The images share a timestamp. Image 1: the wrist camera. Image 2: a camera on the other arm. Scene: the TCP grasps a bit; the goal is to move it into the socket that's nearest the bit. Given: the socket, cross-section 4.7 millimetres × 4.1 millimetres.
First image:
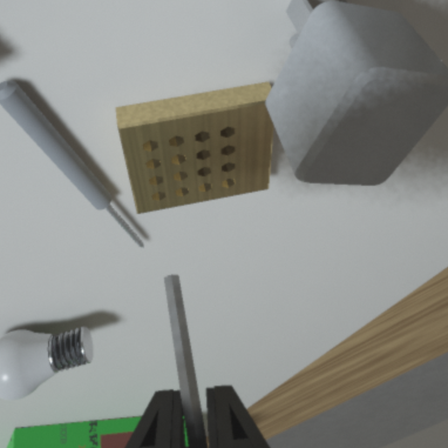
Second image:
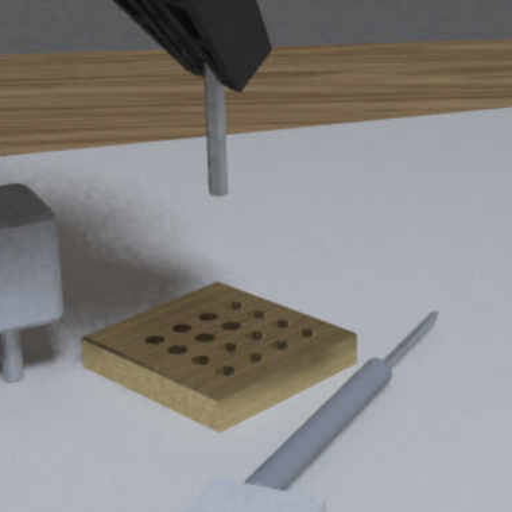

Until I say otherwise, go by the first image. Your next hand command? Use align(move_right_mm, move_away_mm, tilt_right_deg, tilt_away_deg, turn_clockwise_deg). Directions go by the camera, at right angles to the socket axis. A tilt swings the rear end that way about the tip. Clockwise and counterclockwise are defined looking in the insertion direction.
align(0.0, 0.0, 0, 0, 0)
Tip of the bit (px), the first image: (171, 277)
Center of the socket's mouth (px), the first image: (150, 145)
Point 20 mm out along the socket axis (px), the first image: (160, 207)
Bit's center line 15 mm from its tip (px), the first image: (182, 349)
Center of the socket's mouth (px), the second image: (225, 370)
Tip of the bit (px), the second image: (218, 193)
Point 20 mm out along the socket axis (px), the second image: (222, 280)
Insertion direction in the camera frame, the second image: [0.05, 0.91, 0.40]
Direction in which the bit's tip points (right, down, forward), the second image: [0.05, 0.91, 0.41]
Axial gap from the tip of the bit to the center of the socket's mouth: 38.1 mm
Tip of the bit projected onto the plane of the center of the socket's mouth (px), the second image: (225, 370)
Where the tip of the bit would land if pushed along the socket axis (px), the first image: (150, 145)
